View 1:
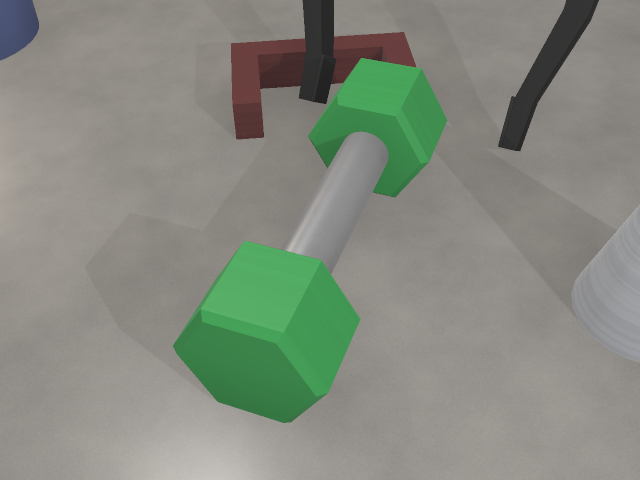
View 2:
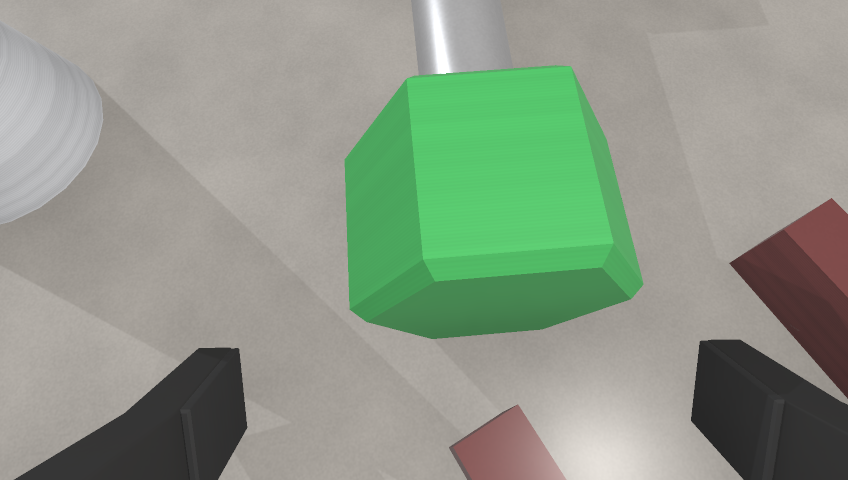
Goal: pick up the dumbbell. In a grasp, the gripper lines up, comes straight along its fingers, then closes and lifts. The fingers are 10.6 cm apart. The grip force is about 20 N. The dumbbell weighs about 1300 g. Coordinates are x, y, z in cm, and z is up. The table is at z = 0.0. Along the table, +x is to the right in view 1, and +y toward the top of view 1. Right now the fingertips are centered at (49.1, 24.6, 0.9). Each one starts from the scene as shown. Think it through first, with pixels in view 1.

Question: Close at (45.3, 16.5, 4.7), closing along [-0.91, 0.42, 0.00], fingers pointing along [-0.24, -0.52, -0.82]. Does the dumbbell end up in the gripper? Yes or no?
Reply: Open fingertips: (237, 132) and (455, 190)
Their height above the table: 4.7 cm
Way in: clear.
Between the pads: nothing. They close 0.3 cm short of it.
Answer: No

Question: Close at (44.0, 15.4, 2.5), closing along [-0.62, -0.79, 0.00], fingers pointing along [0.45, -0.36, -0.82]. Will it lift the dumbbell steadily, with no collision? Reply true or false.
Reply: Open fingertips: (233, 281) and (379, 156)
Their height above the table: 2.5 cm
Way in: a finger hits the dumbbell at (348, 79).
Answer: false
